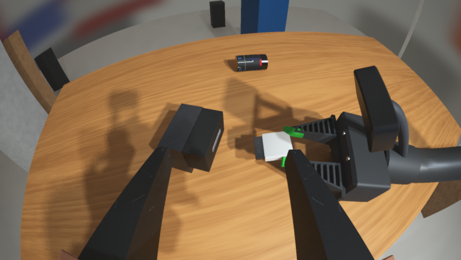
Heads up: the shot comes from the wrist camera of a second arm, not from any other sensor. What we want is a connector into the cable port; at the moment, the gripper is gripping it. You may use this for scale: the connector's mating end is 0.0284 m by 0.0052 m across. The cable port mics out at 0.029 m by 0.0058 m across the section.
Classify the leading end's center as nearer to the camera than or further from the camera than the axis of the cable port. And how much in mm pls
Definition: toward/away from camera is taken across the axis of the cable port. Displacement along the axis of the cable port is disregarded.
Hard to tell from this view: somewhere between 8 mm nearer and 14 mm further. A closer look or another angle would help.
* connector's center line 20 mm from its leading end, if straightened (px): (271, 151)
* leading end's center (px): (254, 148)
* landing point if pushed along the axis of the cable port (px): (216, 140)
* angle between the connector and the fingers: 16°
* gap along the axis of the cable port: 45 mm
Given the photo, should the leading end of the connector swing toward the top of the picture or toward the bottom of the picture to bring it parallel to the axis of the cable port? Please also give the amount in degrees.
18° up
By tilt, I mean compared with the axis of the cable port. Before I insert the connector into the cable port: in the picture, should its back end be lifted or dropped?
Dropped
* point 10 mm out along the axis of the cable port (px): (224, 141)
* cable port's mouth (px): (216, 140)
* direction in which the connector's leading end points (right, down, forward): [-0.98, 0.12, 0.14]
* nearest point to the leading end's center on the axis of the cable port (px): (254, 148)
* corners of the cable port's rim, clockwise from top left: (220, 128), (220, 131), (212, 151), (212, 149)
